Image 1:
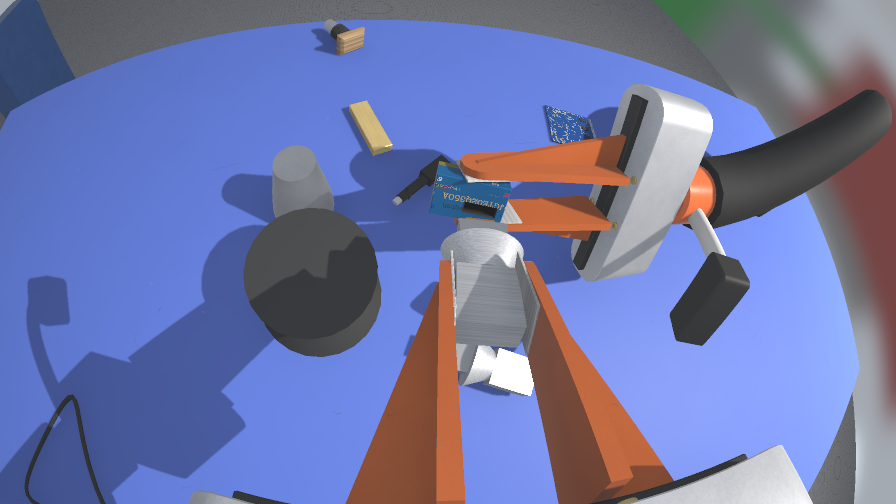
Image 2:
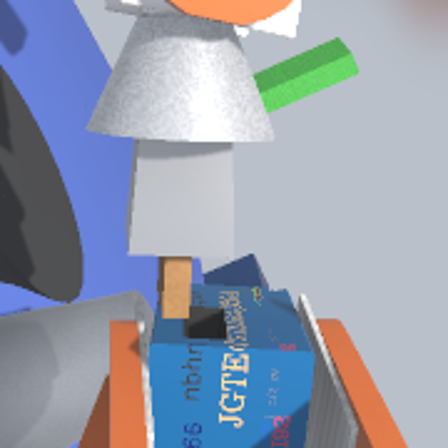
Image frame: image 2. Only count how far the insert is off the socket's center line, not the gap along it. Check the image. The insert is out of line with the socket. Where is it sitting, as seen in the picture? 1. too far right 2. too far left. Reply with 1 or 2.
2
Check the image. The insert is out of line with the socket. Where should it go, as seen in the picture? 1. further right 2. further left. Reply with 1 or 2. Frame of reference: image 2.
1
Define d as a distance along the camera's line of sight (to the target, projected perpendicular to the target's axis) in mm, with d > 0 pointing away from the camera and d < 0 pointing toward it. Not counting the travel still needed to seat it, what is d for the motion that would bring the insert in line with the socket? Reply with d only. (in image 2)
1.5
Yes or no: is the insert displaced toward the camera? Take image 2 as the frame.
Yes
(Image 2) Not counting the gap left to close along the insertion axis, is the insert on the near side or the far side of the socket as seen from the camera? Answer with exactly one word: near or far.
near
